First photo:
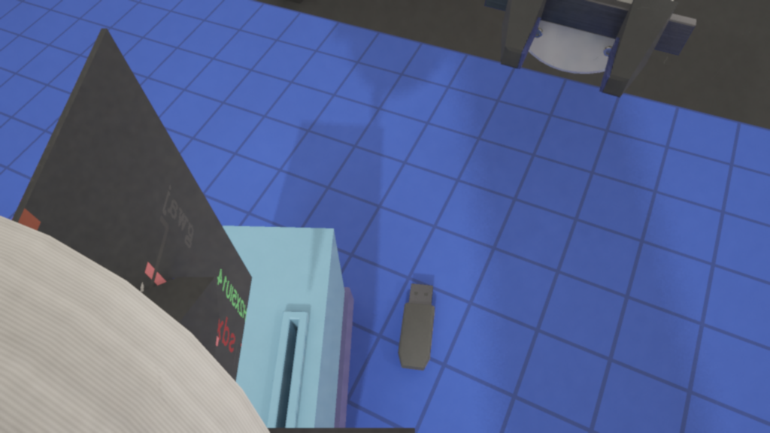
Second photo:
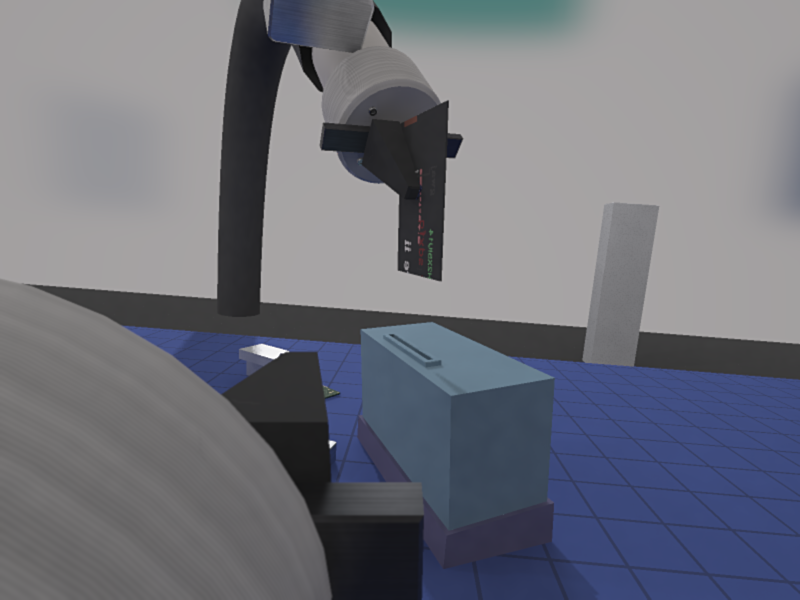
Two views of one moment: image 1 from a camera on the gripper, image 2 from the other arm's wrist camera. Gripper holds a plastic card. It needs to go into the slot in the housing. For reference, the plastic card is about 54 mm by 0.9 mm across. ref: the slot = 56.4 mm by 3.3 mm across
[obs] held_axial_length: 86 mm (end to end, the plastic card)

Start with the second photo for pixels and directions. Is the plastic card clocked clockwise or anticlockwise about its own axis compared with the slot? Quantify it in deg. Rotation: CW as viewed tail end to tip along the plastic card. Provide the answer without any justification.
Anticlockwise, 2°
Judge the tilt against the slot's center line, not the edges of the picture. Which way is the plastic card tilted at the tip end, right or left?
Left
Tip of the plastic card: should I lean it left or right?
Right.
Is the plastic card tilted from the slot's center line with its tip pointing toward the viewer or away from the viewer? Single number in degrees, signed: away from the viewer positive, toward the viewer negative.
0
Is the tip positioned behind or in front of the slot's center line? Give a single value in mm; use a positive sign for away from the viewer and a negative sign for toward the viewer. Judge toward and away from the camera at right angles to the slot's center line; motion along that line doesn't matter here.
3
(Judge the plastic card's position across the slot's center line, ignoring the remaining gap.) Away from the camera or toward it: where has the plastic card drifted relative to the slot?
Away from it
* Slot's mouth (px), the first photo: (283, 398)
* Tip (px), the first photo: (236, 369)
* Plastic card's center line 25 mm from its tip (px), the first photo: (205, 338)
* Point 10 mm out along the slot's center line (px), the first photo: (278, 391)
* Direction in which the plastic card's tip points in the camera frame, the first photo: [0.03, 0.53, 0.85]
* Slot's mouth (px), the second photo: (409, 345)
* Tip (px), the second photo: (417, 275)
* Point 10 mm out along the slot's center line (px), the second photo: (409, 328)
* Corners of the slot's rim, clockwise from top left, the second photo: (388, 334), (393, 333), (433, 359), (428, 359)
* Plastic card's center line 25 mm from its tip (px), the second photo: (418, 230)
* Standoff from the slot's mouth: 40 mm
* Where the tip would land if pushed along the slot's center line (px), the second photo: (417, 343)
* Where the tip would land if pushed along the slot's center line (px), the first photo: (266, 401)
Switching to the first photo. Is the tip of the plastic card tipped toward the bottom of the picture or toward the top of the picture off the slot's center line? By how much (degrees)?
0°
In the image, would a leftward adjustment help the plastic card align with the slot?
No
